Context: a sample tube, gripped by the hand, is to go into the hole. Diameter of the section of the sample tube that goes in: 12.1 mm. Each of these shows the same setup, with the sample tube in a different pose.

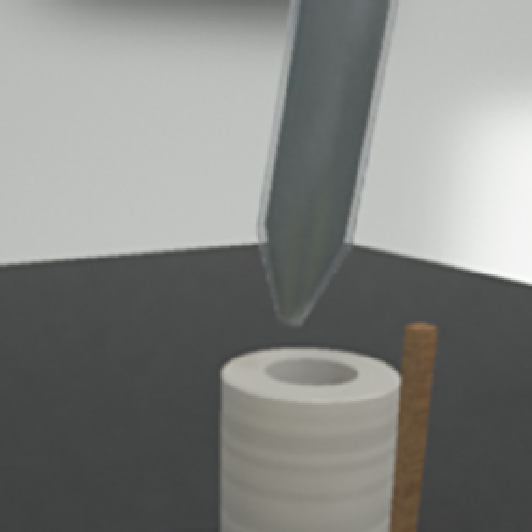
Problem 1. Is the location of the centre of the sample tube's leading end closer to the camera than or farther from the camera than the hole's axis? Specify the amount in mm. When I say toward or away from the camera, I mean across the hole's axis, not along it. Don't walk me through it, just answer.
Closer, 3.6 mm

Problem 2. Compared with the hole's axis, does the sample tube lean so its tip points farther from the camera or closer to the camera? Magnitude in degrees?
Closer, 1 deg
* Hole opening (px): [311, 371]
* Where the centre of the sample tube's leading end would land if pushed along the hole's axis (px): [287, 378]

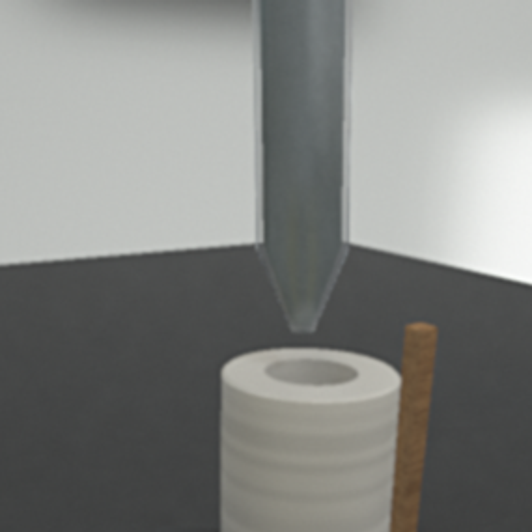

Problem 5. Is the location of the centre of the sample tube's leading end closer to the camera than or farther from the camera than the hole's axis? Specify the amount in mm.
Farther, 0.7 mm

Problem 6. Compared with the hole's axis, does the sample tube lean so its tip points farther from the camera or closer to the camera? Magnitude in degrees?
Closer, 2 deg
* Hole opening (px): [311, 371]
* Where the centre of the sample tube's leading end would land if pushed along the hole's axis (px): [301, 369]

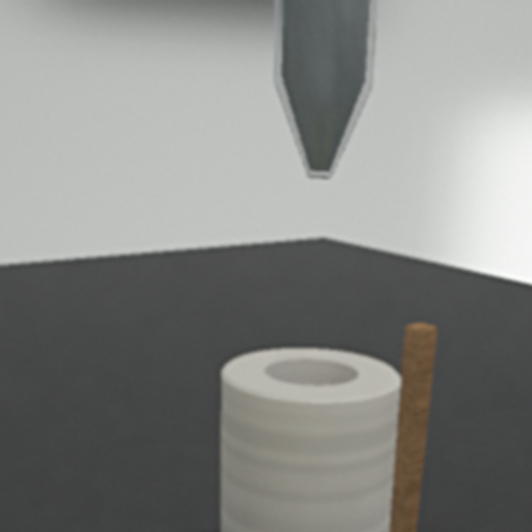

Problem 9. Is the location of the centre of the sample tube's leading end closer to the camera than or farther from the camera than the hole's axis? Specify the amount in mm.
0.0 mm

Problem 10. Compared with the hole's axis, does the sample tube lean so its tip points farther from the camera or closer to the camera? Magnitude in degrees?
0 deg
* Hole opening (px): [311, 371]
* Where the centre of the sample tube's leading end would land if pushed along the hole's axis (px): [311, 371]

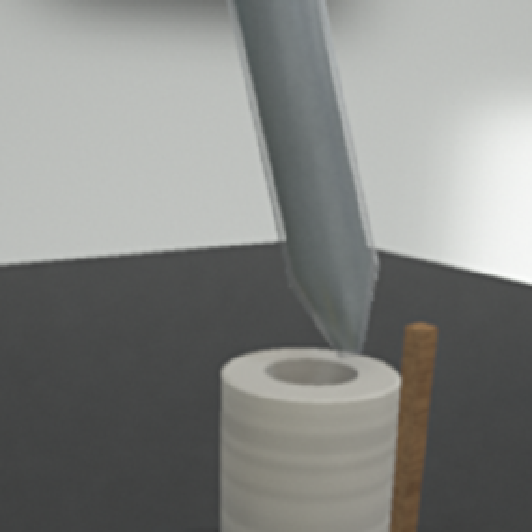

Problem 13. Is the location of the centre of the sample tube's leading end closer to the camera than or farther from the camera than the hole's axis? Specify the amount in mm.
Closer, 1.4 mm

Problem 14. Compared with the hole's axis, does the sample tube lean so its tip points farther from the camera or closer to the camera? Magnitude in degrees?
Closer, 14 deg
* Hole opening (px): [311, 371]
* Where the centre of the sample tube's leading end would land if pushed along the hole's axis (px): [349, 376]

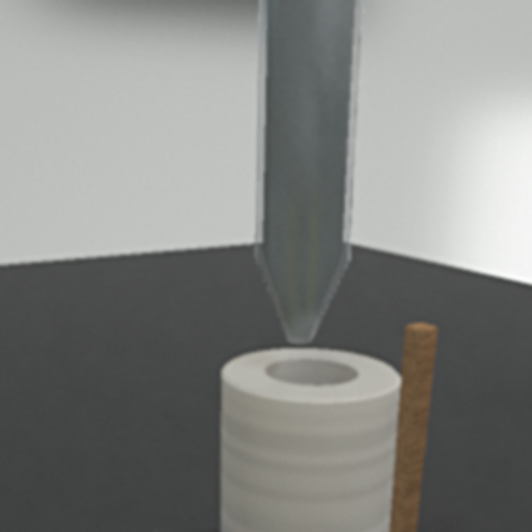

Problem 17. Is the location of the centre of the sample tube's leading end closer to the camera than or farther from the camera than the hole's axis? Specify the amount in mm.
Closer, 1.5 mm

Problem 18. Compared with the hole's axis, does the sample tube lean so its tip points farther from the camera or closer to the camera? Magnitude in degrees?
0 deg
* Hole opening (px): [311, 371]
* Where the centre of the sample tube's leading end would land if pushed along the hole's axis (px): [298, 374]
